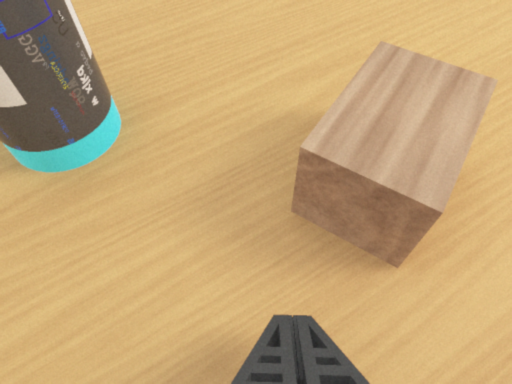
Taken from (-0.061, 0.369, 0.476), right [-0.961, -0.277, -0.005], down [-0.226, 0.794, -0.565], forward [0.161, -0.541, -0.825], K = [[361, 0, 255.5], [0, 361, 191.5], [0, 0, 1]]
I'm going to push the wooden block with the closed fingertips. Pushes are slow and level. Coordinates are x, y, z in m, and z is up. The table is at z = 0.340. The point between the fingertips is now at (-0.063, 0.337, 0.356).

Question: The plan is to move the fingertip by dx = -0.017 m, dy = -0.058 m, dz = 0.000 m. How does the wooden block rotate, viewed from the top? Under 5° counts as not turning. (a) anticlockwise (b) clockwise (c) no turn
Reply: c

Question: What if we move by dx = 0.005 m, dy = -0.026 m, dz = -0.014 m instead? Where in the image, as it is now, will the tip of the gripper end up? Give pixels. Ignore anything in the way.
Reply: (291, 266)
